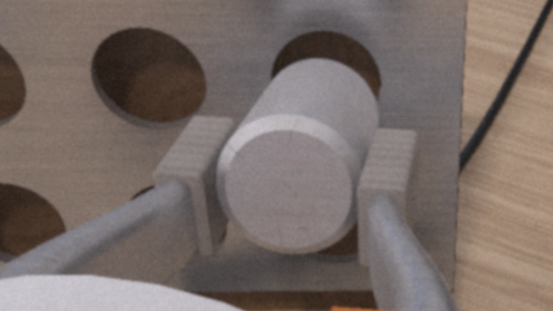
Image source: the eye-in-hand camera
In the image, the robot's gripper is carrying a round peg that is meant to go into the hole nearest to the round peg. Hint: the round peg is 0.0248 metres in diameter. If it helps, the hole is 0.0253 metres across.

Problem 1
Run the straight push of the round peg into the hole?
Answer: Not yet. Tilt the round peg's tail end 4° right and 12° farther from the camera, pivoting on its tip. Then slide it straight in.
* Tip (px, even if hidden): (321, 114)
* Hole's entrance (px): (326, 82)
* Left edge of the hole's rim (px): (271, 73)
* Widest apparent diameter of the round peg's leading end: 98 px
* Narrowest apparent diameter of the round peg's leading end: 91 px
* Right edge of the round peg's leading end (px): (369, 122)
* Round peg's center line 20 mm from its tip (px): (310, 140)
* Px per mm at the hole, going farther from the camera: 4.0
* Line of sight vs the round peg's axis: 16°
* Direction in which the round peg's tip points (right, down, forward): [-0.05, -0.41, 0.91]
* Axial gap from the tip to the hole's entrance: 16 mm
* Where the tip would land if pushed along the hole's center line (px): (325, 82)
